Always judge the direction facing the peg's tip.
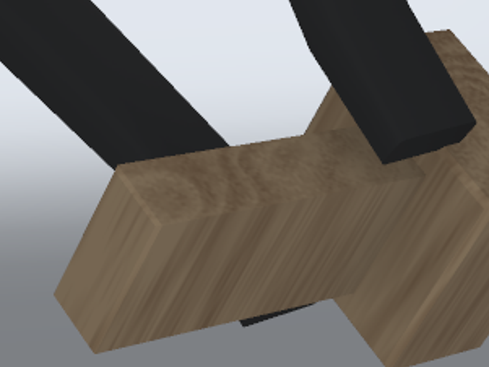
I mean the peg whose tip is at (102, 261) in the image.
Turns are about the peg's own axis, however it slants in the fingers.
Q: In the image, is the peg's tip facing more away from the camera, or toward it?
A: toward

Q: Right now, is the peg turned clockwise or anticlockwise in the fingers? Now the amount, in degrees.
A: 10° anticlockwise
